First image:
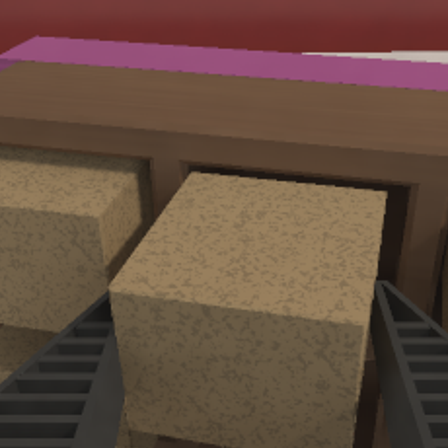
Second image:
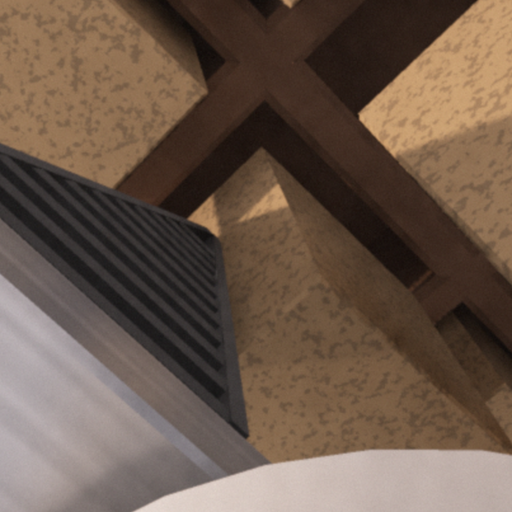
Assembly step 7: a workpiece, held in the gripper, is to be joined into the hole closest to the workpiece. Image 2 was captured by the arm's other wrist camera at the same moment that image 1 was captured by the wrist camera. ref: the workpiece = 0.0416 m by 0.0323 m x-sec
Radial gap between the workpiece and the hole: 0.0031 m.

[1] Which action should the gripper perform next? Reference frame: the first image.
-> It's lined up and straight, so guide it straight in.
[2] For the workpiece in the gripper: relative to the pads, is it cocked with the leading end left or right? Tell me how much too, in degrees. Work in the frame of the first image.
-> Right, 13°
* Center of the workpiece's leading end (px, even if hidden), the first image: x=284, y=247
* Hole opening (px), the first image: x=291, y=256
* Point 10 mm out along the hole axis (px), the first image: x=283, y=280
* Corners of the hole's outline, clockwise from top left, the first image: x=185, y=167, x=410, y=189, x=388, y=338, x=193, y=311
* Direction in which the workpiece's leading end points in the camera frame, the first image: [0.22, -0.55, 0.80]
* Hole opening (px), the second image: x=279, y=270
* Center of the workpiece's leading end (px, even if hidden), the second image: x=275, y=284
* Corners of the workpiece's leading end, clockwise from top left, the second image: x=132, y=274, x=261, y=149, x=408, y=293, x=287, y=396
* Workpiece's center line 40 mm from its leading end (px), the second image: x=323, y=428
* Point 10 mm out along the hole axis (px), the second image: x=288, y=297
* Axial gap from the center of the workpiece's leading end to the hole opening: 0 mm
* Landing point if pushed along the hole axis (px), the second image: x=275, y=283
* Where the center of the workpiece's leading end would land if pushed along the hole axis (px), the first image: x=284, y=246
